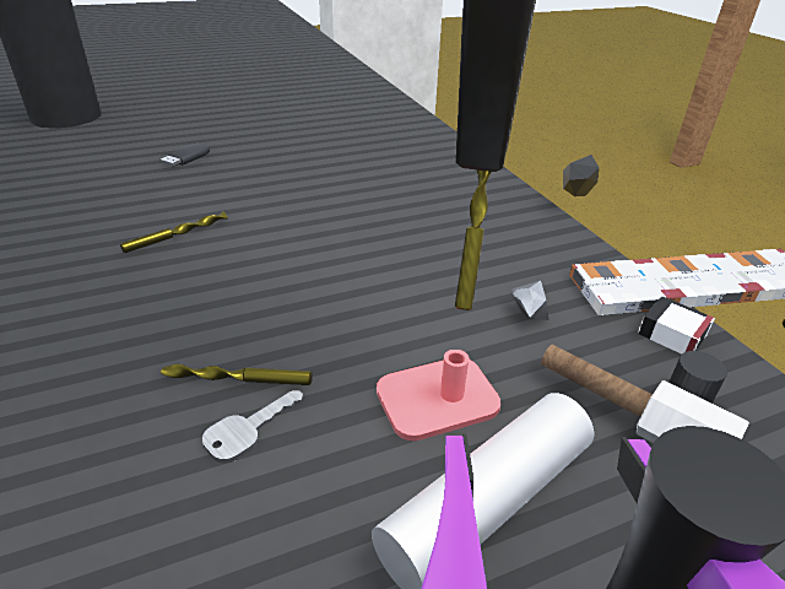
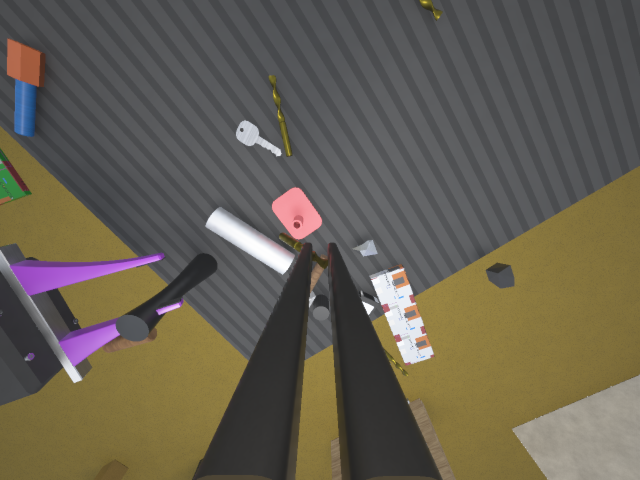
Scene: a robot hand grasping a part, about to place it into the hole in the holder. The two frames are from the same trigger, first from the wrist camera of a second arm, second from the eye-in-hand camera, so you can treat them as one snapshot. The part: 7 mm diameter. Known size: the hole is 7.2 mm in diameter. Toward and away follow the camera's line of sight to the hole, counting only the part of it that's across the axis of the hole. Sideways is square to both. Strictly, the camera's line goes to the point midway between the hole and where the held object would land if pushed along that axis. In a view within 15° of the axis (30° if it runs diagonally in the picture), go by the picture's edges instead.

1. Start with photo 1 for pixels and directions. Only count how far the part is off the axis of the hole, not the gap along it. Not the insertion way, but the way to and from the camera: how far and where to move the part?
9.4 mm farther from the camera
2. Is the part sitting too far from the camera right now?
No
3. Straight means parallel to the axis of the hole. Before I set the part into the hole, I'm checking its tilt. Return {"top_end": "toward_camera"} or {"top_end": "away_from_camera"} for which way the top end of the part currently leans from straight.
{"top_end": "away_from_camera"}
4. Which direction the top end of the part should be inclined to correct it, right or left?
It should be inclined to the left.
